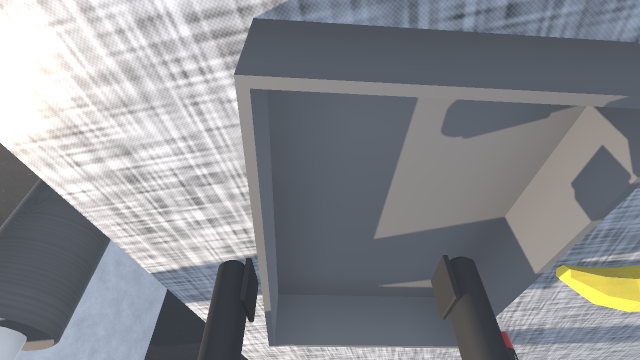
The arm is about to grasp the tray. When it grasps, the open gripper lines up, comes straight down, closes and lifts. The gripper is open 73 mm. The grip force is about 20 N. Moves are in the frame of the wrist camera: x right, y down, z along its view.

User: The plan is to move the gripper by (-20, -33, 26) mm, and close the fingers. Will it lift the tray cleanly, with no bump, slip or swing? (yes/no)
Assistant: yes

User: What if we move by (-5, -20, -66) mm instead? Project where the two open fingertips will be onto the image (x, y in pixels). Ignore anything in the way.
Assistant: (170, 259) and (523, 254)

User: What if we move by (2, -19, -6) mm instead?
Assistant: (257, 225) and (446, 222)

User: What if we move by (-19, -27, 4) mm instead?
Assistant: (211, 202) and (386, 199)

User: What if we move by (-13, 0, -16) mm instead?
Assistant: (210, 282) and (415, 279)

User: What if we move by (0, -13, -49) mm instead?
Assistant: (218, 270) and (501, 266)

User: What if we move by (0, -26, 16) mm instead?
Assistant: (262, 202) and (423, 200)

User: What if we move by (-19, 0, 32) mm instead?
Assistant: (230, 253) and (376, 250)
